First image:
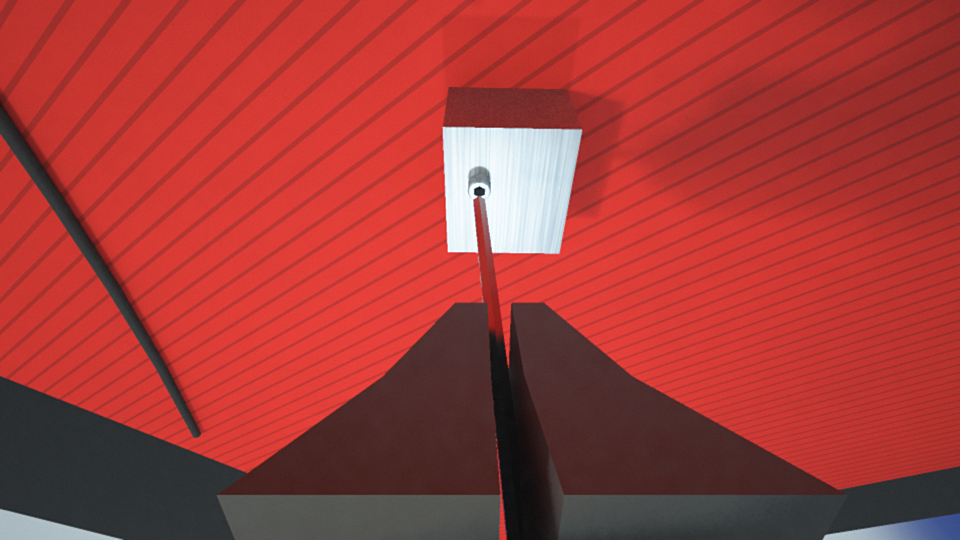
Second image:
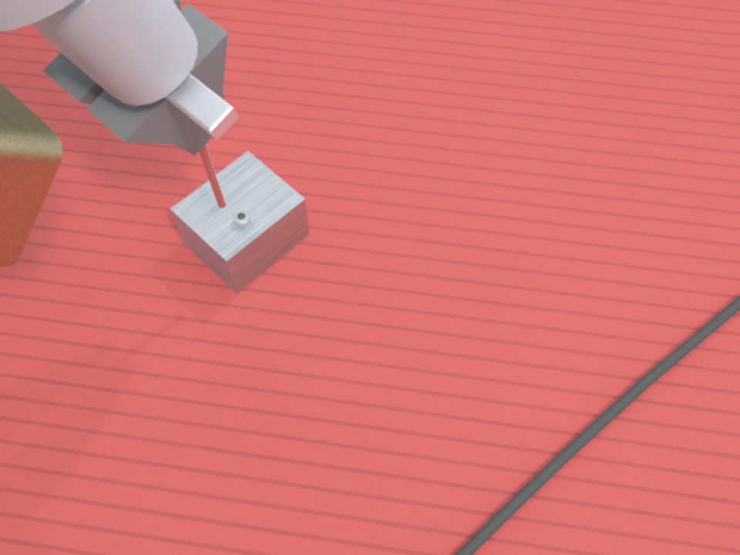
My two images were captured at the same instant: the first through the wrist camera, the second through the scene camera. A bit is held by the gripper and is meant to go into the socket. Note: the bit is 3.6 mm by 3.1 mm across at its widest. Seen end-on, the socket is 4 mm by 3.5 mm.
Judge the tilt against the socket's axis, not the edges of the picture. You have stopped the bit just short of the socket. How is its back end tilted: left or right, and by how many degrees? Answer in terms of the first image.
Right, 4°

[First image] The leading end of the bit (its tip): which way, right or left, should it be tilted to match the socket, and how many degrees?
Right, 4°

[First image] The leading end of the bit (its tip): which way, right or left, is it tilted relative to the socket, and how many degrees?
Left, 4°

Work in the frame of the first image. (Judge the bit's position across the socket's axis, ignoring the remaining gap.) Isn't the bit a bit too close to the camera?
Yes

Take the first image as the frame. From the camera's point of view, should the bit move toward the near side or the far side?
Toward the far side.

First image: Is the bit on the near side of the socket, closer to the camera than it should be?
Yes
